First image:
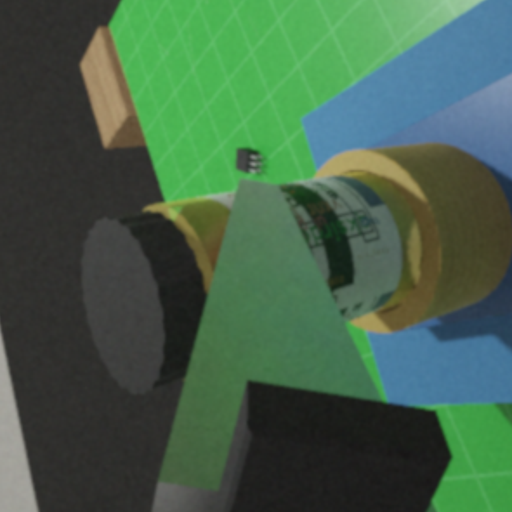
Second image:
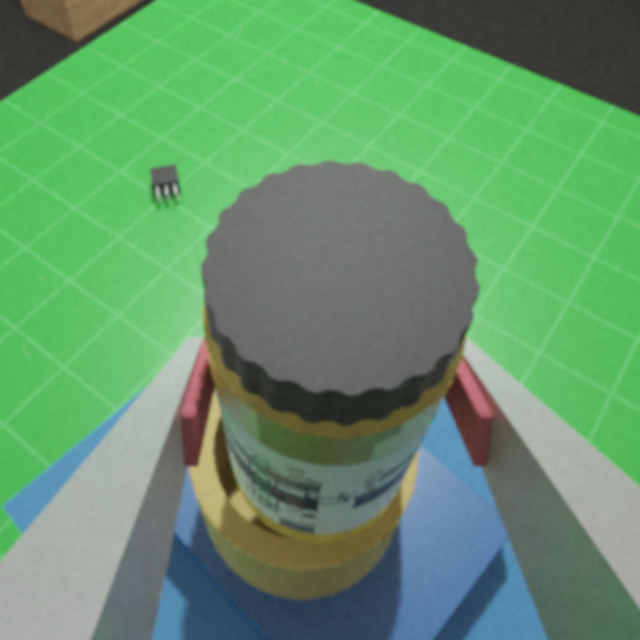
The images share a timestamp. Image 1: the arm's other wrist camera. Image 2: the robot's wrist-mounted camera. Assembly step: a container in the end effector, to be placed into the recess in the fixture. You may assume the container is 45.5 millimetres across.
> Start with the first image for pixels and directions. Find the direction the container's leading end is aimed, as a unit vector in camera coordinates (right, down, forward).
[0.79, -0.11, 0.61]

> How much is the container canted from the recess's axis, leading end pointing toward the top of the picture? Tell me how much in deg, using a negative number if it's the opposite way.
1.4

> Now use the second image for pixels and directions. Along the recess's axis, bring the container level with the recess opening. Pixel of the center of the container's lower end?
(317, 456)

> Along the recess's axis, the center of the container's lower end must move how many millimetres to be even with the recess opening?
2 mm

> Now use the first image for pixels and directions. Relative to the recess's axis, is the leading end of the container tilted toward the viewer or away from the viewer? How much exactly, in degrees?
1.9° away

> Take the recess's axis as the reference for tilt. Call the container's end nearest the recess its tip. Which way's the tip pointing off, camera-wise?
Away from the camera.

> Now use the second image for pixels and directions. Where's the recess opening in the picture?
(303, 443)

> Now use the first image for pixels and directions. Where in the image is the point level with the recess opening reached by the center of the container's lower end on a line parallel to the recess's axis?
(372, 237)

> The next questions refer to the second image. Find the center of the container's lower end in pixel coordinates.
(317, 453)

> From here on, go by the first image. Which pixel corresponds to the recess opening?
(362, 241)

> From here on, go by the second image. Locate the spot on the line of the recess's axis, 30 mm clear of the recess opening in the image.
(305, 397)

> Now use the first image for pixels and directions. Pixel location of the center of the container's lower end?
(368, 238)

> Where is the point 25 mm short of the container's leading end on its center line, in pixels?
(315, 252)

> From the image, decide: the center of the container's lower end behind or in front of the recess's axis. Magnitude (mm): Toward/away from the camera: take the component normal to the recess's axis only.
5 mm in front

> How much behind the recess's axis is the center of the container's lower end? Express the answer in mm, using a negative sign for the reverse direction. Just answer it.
-5

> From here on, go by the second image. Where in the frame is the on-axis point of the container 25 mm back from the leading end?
(321, 419)

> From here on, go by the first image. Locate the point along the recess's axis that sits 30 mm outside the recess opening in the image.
(296, 256)

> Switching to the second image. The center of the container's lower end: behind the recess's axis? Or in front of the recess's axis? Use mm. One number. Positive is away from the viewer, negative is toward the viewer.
-3

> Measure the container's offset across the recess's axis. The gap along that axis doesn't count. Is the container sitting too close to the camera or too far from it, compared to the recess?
Too close
